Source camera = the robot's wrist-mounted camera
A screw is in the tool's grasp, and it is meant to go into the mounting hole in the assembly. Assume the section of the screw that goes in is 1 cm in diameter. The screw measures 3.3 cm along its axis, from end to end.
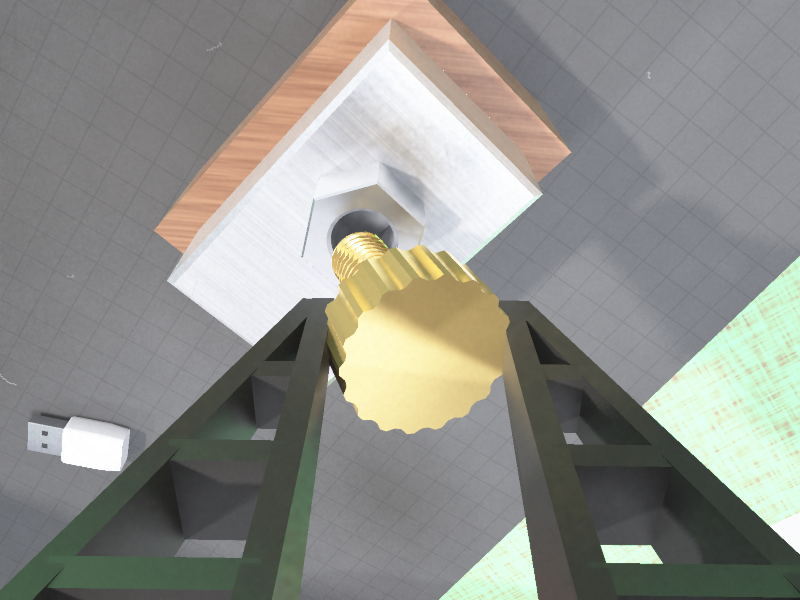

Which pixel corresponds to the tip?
(359, 258)
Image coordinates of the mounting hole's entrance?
(362, 242)
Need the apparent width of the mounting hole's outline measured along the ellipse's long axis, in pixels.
64 px
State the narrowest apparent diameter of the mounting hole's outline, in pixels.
58 px
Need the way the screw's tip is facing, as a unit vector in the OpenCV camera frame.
[-0.32, -0.44, 0.84]
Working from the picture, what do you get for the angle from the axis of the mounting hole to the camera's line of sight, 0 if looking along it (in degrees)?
23.8°
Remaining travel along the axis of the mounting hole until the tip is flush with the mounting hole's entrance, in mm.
6.1 mm
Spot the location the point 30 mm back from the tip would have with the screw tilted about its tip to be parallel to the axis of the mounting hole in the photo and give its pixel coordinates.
(346, 353)
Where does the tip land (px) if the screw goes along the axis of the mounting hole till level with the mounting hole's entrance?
(360, 243)
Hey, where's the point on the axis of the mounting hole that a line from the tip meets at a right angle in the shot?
(360, 256)
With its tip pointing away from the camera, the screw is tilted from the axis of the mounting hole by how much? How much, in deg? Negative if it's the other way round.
3.1
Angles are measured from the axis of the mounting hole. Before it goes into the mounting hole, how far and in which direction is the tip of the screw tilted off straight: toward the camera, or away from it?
3.1° away from the camera
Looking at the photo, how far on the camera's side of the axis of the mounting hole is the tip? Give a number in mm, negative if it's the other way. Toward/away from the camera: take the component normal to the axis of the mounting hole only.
-0.3
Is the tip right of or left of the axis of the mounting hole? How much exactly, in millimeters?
Left, 0.2 mm
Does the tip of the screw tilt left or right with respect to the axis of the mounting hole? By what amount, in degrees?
Left, 18.6°
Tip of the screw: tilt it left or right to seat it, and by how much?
Right by 18.6°
